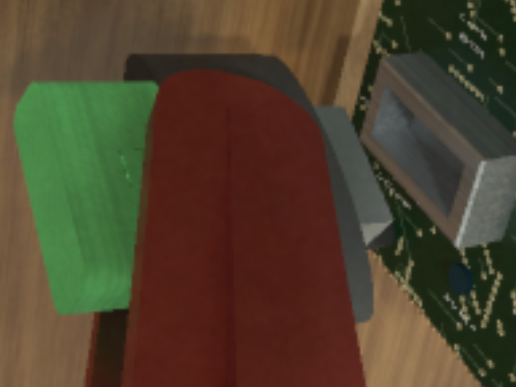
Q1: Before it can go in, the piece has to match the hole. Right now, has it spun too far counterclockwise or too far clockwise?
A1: clockwise

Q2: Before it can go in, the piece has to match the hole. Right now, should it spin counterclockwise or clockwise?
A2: counterclockwise

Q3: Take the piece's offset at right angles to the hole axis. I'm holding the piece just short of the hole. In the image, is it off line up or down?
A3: down

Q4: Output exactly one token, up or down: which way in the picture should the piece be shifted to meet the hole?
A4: up

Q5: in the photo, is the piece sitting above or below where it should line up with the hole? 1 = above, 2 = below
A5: 2

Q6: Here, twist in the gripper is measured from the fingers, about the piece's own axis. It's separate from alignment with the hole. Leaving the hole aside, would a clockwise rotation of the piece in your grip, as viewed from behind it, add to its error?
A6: Yes

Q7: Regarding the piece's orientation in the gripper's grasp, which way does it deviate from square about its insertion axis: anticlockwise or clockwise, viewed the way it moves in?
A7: Clockwise

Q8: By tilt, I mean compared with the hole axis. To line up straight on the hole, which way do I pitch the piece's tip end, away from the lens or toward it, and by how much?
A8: Toward the lens, 5°

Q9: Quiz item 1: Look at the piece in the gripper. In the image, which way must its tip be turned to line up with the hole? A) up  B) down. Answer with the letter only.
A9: A
